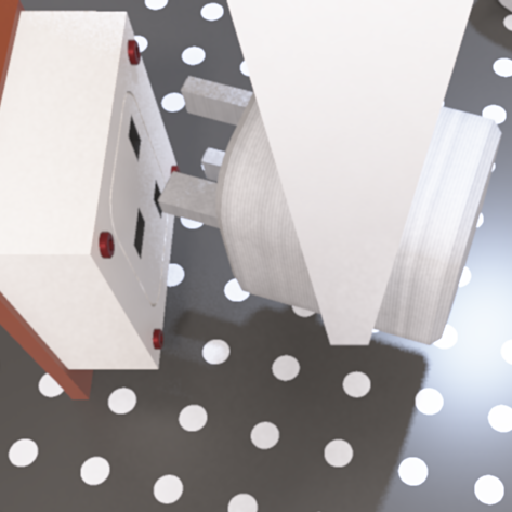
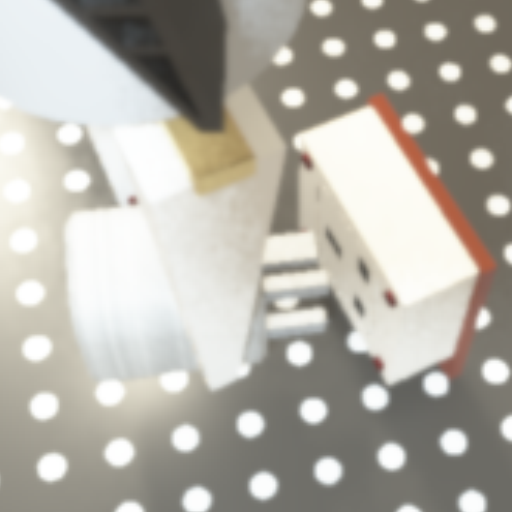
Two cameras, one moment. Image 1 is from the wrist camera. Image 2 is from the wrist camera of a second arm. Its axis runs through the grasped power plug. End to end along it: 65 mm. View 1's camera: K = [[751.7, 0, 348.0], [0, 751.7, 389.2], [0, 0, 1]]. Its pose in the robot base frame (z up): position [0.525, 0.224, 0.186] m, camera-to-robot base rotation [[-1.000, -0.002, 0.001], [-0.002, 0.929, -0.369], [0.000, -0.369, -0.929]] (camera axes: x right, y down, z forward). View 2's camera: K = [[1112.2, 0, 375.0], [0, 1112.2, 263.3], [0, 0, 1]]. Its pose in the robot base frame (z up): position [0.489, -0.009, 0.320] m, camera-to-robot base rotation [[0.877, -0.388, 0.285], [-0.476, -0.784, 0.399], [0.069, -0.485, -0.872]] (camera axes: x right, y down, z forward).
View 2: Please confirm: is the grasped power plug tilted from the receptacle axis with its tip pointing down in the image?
yes
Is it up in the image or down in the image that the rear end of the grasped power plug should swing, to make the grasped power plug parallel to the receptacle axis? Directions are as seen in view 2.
down
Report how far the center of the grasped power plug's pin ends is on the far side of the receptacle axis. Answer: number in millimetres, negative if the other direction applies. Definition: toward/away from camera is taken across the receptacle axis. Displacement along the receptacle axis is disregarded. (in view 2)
-10.3
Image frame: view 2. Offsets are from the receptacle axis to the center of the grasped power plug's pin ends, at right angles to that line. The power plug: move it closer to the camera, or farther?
Farther
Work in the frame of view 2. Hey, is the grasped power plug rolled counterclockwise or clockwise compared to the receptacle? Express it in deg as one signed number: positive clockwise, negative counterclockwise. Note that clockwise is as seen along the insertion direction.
0
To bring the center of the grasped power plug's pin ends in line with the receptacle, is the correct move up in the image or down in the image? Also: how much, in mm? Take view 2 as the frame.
0.7 mm down
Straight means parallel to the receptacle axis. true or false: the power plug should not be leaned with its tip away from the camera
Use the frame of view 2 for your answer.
false
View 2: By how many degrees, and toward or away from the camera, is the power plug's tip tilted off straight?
8 degrees, toward the camera.
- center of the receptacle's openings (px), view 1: (143, 205)
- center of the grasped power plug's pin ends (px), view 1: (179, 163)
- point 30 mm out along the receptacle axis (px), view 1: (275, 205)
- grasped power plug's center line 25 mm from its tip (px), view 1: (288, 193)
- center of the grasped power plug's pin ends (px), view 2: (321, 270)
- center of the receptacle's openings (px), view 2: (345, 262)
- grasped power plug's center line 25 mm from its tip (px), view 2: (230, 282)
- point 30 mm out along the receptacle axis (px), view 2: (250, 304)
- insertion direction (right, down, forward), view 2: [0.88, -0.39, 0.29]
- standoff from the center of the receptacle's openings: 10.0 mm
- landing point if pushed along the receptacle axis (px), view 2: (353, 256)
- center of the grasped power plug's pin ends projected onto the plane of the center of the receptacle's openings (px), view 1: (133, 163)
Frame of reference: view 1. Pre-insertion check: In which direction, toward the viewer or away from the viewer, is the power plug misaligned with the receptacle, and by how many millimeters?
Toward the viewer, 5.4 mm
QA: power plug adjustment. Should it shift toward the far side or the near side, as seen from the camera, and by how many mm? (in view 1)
Far side, 5.4 mm
